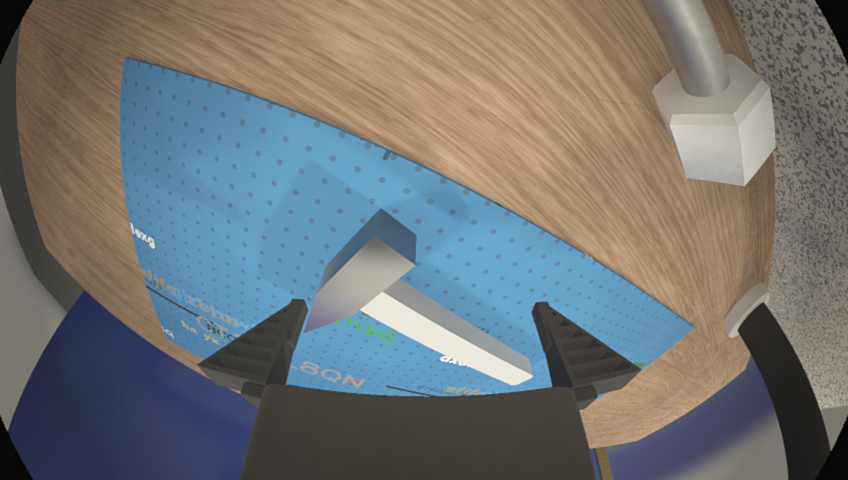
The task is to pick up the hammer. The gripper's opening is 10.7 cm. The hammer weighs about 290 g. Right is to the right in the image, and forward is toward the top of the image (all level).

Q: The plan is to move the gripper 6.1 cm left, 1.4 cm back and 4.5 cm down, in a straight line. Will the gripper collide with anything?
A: Yes.

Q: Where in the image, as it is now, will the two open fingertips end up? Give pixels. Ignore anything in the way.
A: (252, 262) and (408, 267)

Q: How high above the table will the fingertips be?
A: -1.6 cm
